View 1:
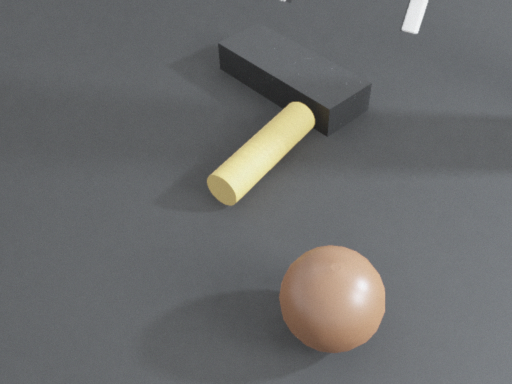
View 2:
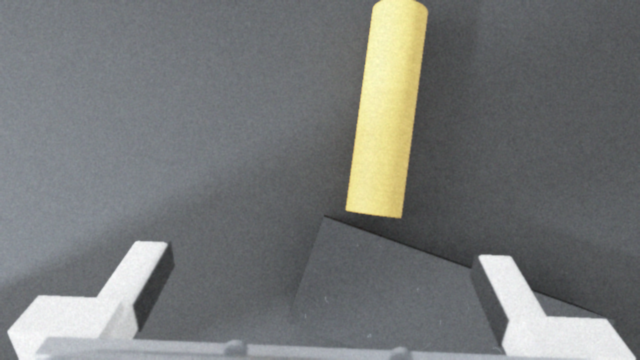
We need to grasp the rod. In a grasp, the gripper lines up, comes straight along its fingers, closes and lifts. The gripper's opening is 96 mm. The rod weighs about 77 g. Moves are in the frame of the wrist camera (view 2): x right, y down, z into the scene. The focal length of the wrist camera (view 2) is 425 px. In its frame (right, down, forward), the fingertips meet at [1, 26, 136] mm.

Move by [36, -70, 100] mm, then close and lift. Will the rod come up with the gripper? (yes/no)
yes
